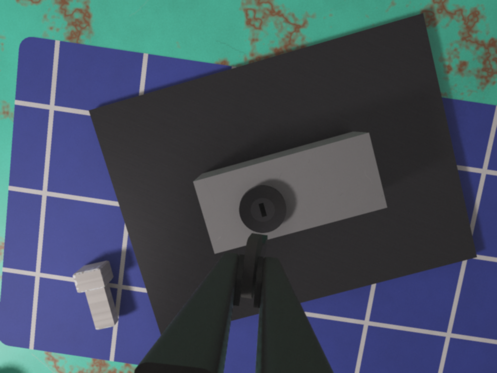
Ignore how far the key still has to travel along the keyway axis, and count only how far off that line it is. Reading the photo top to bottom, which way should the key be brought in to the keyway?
Toward the top
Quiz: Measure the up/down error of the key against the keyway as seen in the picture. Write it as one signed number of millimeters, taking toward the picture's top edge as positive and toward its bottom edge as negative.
-4 mm
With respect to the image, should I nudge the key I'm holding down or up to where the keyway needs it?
up
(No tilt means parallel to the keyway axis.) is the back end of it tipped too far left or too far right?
left
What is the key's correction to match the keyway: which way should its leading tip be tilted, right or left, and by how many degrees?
Left, 7 degrees
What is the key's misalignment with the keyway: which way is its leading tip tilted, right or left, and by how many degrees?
Right, 7 degrees
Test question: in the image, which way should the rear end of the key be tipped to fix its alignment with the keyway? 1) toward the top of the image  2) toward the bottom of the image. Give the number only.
2
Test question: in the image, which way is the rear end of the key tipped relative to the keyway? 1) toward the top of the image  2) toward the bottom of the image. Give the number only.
1
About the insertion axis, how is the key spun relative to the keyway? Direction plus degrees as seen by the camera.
CW 21°
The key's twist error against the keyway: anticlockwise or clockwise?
The twist error is clockwise.
